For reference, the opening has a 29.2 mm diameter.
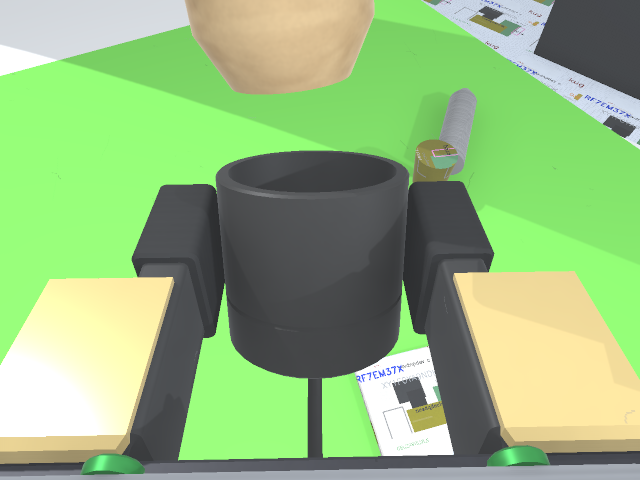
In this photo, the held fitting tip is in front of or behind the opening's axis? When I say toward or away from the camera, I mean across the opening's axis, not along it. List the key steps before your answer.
Tip at (290, 79), opening at (312, 168)
Gap along the axis ≈ 14.8 mm
Pushed straight in, it lands at (293, 167)
Its miss has a component of 2.2 px away from the viewer
Scale that way ≈ 1.33 px/mm
Offset = 2.2 / 1.33 = 1.7 mm
Final answer: behind
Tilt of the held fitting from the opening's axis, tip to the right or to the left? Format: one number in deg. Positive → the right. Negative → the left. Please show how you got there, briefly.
Tip at (290, 79)
10 mm back along its center line: (282, 12)
If it were straight, that would be at (288, 12)
The difference has a component of 6.4 px to the left
At about 6.39 px/mm, that's 6.4 / 6.39 = 1.0 mm
Its tail end leans asin(1.0 / 10) = 6° that way, so its tip points to the right
Final answer: 6
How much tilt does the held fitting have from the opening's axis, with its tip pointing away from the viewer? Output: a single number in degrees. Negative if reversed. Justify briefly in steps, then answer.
If it were straight, the held fitting would be seen about 87° from end-on
It's seen about 79° from end-on
Its tail end leans 87 - 79 = 8° toward the viewer, so its tip points away from the viewer
Final answer: 8
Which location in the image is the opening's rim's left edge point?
(228, 170)
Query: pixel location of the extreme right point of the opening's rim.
(395, 167)
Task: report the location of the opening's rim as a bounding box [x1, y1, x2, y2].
[227, 152, 396, 192]
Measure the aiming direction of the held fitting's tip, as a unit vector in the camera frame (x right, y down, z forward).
[0.10, 0.86, 0.50]
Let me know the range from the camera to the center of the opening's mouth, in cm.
8.4 cm
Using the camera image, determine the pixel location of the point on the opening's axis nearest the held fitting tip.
(311, 79)
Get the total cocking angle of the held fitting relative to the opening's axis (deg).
10 degrees
